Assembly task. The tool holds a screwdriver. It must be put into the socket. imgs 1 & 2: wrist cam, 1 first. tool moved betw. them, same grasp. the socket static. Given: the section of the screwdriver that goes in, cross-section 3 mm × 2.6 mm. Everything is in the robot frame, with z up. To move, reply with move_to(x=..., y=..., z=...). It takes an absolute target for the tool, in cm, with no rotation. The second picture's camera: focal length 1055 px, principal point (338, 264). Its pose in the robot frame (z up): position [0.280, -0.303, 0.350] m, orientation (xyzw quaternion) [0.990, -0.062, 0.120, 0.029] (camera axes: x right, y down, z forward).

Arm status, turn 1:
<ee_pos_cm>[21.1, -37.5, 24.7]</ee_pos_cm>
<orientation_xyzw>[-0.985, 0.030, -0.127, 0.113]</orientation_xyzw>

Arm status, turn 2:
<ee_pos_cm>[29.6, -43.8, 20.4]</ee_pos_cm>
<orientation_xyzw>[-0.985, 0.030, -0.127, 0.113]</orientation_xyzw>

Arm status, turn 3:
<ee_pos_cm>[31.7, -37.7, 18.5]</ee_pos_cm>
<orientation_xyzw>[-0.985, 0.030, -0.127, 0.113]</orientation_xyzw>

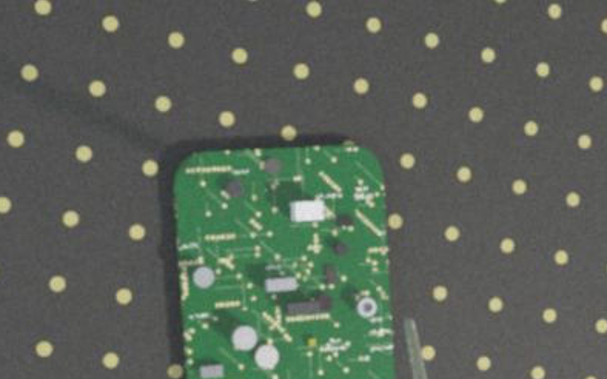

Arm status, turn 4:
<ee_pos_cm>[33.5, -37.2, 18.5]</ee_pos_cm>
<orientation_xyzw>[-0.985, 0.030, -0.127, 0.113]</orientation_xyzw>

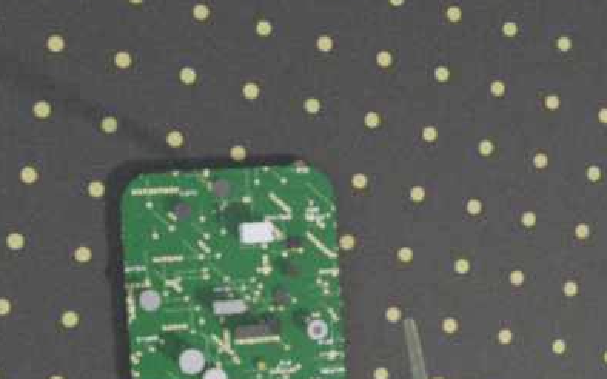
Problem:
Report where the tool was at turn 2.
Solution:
[29.6, -43.8, 20.4]
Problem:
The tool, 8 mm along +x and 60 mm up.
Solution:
move_to(x=34.3, y=-37.2, z=24.5)
